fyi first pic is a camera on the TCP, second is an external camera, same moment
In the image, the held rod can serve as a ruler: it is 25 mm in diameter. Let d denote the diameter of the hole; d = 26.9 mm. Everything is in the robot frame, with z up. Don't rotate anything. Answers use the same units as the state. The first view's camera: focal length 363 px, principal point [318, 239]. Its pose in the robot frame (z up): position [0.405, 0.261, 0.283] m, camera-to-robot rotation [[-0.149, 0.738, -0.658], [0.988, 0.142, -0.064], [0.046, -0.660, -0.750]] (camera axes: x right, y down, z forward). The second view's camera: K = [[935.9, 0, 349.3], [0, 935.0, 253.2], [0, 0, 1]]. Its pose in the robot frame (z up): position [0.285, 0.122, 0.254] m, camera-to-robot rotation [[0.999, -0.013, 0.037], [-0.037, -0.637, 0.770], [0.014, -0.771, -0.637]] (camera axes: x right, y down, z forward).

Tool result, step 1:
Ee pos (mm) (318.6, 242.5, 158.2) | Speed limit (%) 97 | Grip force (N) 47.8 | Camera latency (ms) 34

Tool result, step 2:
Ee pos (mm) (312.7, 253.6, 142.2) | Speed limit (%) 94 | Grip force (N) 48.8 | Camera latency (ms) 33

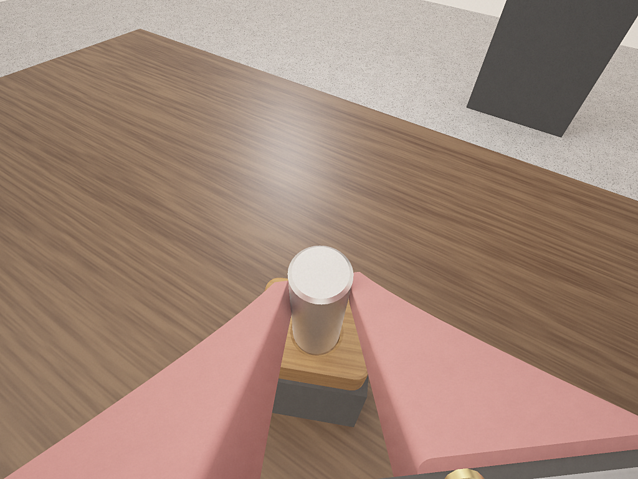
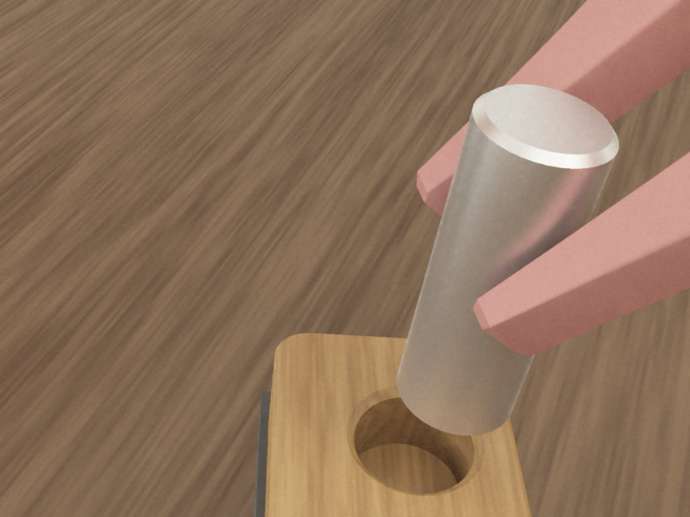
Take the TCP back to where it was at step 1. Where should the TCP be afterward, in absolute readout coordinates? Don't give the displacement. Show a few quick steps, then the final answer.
Now at (312.7, 253.6, 142.2)
Move by (5.9, -11.1, 16.0)
x: 312.7 + 5.9 = 318.6
y: 253.6 - 11.1 = 242.5
z: 142.2 + 16.0 = 158.2
=> (318.6, 242.5, 158.2)
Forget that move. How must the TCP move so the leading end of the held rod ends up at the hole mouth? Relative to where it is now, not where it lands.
(-7.2, -0.2, -13.9)
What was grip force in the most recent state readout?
48.8 N
